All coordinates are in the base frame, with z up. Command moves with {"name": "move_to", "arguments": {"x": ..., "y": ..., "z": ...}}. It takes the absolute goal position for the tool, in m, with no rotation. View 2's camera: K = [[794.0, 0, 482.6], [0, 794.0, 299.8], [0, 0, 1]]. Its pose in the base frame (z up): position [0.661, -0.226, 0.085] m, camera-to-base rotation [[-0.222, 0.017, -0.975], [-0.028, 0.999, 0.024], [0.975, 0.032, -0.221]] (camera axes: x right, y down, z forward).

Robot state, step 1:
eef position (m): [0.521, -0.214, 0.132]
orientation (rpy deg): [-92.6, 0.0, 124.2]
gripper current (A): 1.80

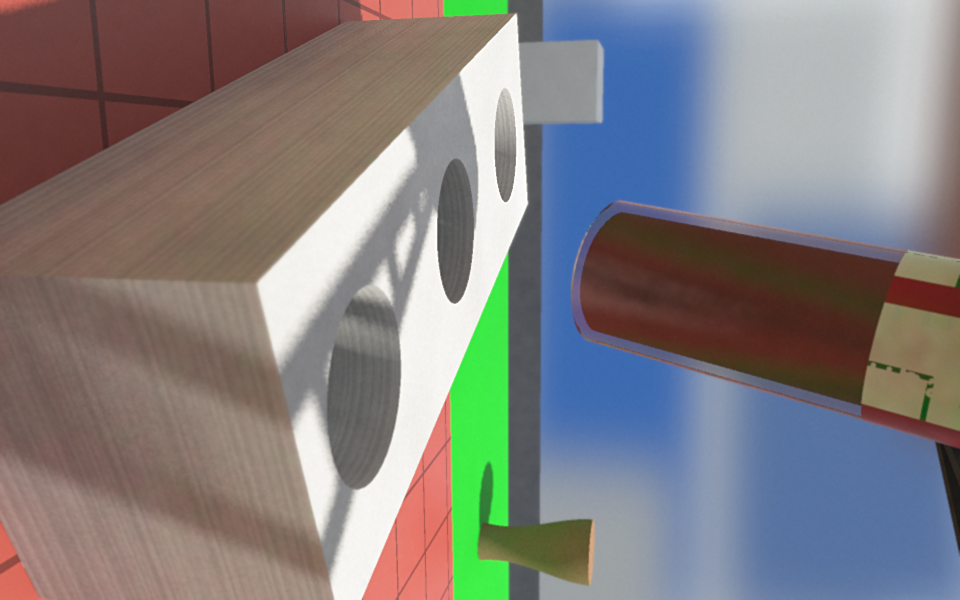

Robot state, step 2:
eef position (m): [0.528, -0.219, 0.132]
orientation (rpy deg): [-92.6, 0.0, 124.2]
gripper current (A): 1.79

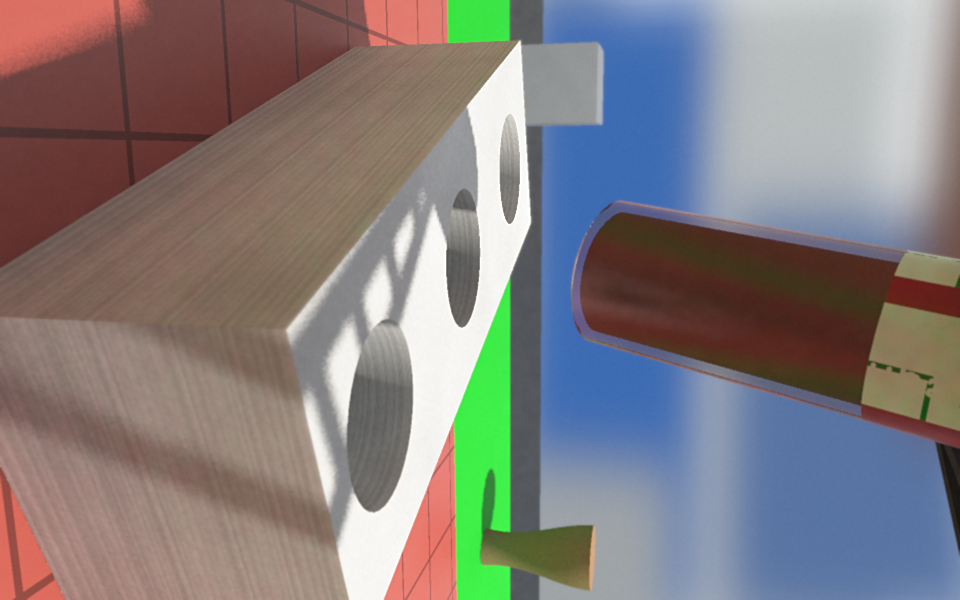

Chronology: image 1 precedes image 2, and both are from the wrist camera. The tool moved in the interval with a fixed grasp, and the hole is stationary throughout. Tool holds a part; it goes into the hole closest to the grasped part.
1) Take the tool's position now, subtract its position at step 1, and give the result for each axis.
[0.007, -0.005, 0.000]
